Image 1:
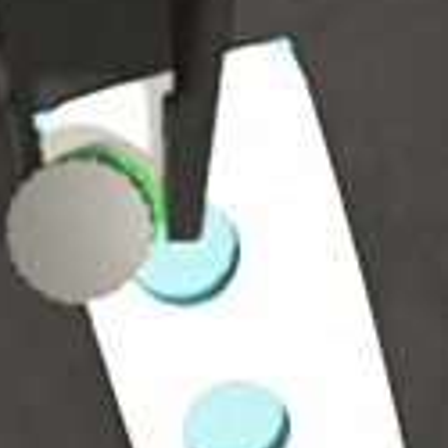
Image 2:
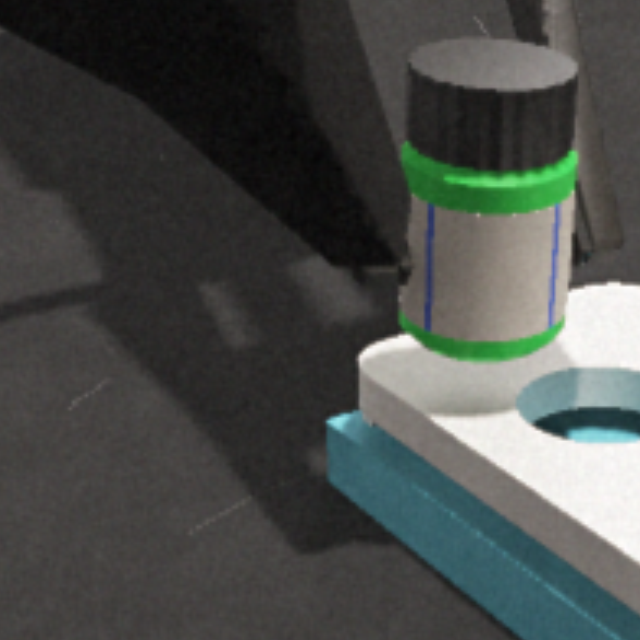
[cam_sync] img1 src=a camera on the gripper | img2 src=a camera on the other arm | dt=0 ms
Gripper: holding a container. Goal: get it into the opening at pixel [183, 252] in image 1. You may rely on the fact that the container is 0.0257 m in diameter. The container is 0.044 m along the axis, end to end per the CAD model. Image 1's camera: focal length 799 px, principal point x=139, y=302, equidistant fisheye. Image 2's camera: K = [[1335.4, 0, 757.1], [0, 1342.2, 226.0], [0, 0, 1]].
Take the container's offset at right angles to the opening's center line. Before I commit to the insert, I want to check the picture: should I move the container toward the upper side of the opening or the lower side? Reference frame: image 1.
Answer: Move it toward the lower side in the picture.
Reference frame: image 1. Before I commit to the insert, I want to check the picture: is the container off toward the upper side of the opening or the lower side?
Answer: It's off toward the upper side in the picture.
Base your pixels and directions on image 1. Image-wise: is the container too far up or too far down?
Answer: Too far up
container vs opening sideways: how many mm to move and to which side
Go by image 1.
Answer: 15.9 mm, right
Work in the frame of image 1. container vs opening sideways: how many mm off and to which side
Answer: 15.9 mm, left
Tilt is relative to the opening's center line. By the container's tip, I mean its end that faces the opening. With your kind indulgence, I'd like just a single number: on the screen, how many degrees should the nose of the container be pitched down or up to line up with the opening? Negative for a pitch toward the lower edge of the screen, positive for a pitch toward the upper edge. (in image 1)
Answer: -5°
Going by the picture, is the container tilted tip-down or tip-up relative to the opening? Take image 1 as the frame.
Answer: tip-up
